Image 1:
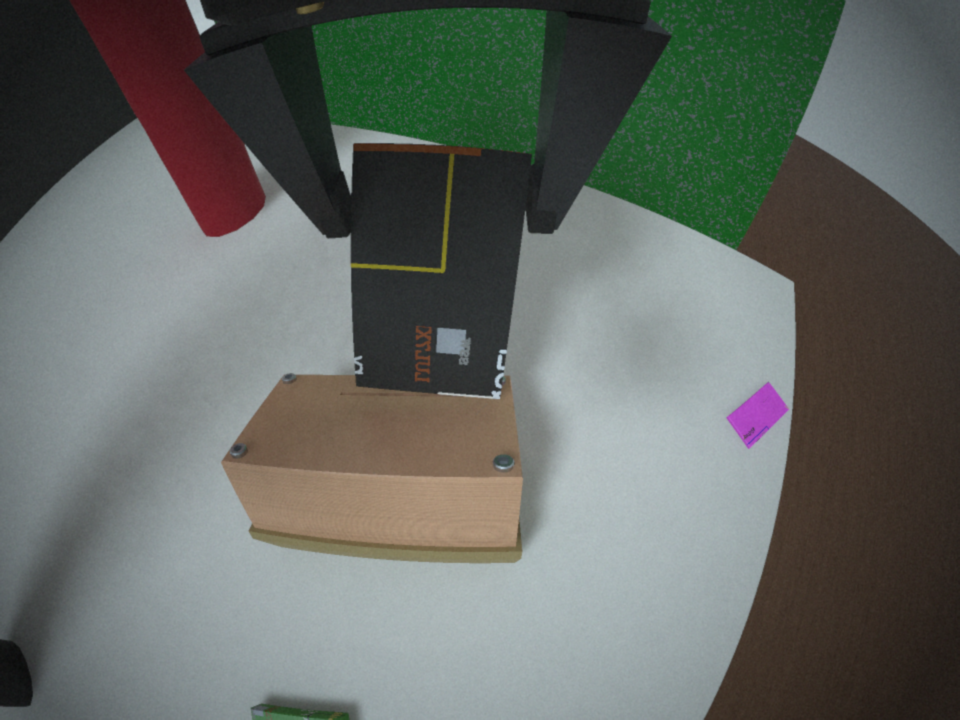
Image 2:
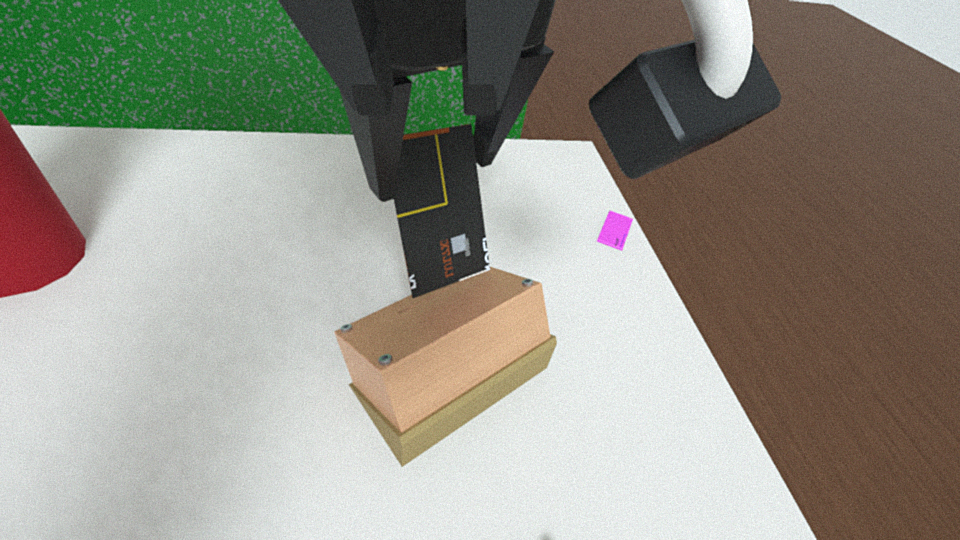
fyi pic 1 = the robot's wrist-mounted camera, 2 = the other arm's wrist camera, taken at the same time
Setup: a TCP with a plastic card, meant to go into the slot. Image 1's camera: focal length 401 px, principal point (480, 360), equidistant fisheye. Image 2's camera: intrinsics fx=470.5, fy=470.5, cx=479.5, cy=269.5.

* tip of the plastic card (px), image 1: (427, 392)
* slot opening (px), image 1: (408, 394)
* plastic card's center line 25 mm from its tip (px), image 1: (429, 330)
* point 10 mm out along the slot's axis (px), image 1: (405, 372)
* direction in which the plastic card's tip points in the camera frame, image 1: [-0.09, 0.88, 0.47]
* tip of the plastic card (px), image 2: (453, 283)
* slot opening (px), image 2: (439, 292)
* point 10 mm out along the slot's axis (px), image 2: (435, 277)
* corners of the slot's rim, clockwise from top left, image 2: (398, 312), (475, 274), (477, 274), (400, 313)
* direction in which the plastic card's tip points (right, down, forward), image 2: [0.13, 0.94, 0.33]
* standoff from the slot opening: 3.6 mm
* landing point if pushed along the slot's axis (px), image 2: (454, 288)
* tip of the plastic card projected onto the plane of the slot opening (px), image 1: (427, 400)

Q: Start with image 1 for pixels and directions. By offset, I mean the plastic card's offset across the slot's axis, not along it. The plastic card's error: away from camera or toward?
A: Toward the camera.

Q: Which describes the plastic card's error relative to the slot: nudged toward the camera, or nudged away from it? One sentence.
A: It's nudged toward the camera.

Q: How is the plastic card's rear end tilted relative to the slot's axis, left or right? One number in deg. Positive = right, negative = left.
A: 5.4

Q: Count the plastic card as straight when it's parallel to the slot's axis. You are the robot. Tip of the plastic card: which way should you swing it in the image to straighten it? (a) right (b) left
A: a

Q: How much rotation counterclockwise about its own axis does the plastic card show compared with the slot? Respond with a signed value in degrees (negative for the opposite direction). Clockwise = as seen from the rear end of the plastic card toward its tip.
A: 0.0

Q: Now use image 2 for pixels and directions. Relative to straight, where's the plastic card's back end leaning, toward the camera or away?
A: It's leaning away from the camera.

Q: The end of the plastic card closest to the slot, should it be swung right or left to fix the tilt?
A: It should be swung right.

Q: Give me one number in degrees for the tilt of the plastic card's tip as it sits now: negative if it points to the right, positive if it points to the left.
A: +4.6°
